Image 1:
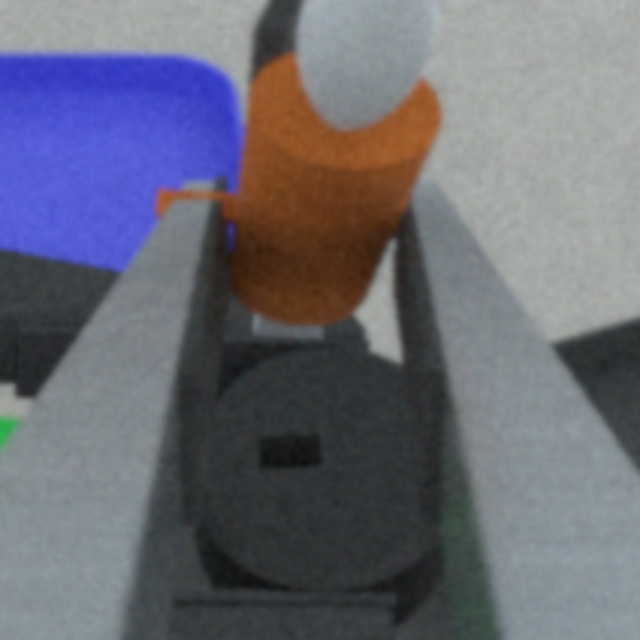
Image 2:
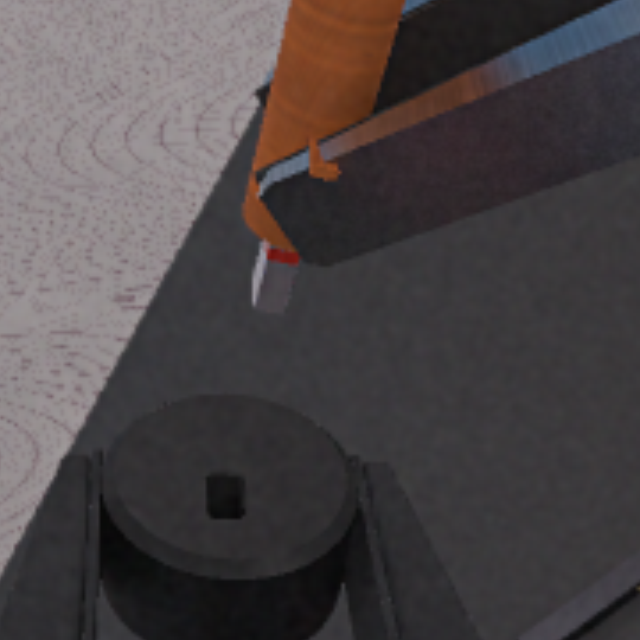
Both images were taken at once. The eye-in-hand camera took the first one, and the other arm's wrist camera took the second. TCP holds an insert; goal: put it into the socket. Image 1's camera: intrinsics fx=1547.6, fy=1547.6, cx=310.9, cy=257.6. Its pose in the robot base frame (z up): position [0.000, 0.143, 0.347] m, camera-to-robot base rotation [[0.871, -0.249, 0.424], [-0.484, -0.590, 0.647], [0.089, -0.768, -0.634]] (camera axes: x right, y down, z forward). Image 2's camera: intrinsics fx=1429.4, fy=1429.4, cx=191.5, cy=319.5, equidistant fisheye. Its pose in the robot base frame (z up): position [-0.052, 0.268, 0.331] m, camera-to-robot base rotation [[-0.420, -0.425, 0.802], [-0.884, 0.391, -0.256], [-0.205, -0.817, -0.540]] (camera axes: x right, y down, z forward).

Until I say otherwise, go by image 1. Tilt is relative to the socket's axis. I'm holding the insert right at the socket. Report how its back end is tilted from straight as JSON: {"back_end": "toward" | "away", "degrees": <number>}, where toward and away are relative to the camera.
{"back_end": "toward", "degrees": 8}
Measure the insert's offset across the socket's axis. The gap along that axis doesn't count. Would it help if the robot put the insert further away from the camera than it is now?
Yes
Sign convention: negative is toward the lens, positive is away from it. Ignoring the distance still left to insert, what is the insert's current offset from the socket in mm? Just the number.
-2.1
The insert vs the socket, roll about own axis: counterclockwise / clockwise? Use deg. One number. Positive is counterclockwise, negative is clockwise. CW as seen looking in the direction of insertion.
-3
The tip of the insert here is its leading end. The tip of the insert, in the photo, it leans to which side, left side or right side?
left
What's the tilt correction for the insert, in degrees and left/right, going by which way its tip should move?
7° right
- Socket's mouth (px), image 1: [289, 450]
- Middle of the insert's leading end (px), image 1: [287, 321]
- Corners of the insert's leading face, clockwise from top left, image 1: [255, 304], [320, 308], [320, 339], [254, 335]
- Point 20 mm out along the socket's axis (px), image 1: [287, 344]
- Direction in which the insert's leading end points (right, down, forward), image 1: [-0.13, 0.45, 0.88]
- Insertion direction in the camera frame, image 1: [0.00, 0.58, 0.82]
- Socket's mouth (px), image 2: [226, 495]
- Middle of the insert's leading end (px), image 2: [267, 297]
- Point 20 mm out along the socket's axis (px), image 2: [240, 352]
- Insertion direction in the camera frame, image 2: [-0.05, 0.77, 0.63]
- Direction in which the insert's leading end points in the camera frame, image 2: [-0.20, 0.83, 0.52]
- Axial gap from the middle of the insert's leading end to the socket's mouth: 26.9 mm
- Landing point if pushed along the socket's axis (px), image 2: [245, 496]
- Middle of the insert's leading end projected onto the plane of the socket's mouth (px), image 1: [290, 468]
